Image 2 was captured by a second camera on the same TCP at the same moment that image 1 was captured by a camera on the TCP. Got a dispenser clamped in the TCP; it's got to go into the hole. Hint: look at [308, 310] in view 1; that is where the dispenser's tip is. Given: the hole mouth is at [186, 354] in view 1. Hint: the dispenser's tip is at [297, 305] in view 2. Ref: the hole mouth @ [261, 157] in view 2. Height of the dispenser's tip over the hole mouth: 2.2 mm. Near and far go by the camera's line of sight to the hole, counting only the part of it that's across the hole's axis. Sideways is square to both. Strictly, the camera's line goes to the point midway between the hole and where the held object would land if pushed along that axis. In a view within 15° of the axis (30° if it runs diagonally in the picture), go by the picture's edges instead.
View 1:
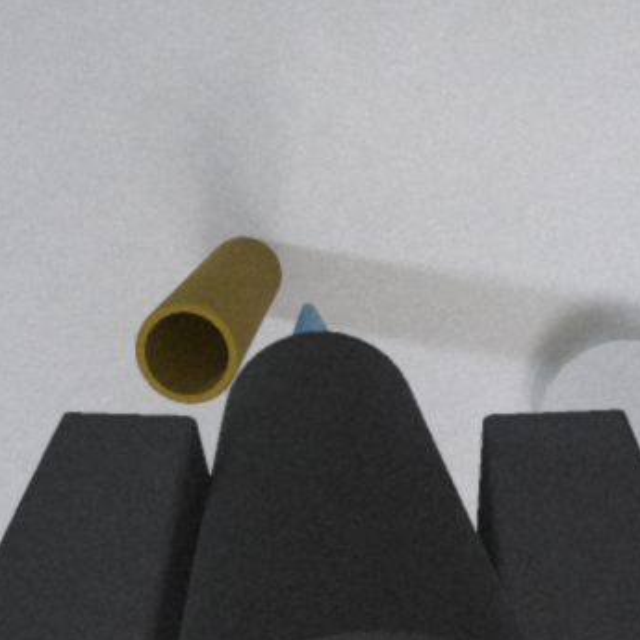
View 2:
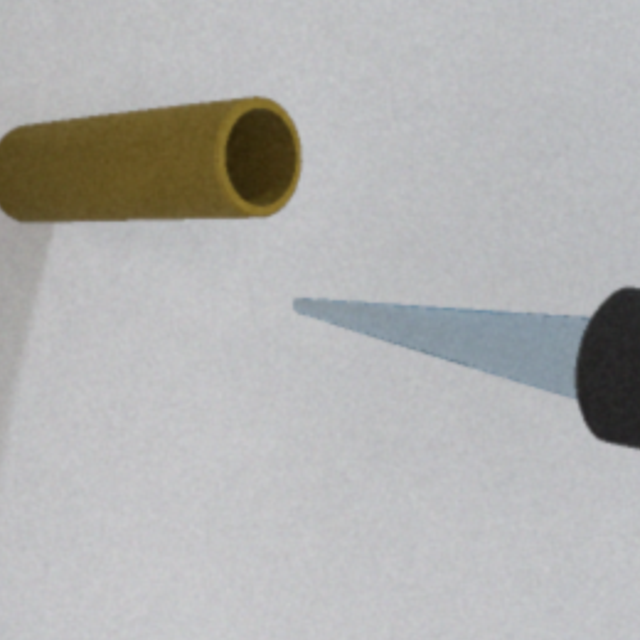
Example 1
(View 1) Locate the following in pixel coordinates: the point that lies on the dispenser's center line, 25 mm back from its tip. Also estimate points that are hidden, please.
[313, 357]

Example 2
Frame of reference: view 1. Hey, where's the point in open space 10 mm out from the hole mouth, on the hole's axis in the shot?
[171, 375]

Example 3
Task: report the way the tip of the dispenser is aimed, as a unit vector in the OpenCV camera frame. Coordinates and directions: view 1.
[-0.13, -0.08, 0.99]

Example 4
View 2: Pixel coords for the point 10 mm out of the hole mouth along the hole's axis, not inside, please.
[316, 153]

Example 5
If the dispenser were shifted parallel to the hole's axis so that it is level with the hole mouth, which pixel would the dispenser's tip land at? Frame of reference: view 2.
[286, 304]

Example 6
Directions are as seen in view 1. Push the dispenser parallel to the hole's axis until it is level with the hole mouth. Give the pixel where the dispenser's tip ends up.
[309, 306]

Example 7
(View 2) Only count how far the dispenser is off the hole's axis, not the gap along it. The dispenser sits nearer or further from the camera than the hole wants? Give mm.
Further, 4.2 mm.

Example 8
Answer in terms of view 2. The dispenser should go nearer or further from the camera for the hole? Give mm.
Nearer, 4.2 mm.

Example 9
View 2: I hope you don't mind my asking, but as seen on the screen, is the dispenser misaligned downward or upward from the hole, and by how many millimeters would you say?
Downward, 18.0 mm

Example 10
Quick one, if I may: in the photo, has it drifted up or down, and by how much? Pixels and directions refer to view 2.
Down, 18.0 mm

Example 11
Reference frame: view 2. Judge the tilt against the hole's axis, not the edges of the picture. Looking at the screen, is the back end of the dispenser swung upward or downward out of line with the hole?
downward

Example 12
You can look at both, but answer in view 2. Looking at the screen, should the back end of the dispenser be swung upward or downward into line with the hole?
upward

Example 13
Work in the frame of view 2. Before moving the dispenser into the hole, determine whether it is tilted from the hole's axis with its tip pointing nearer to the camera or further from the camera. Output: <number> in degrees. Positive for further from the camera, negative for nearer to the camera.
-1
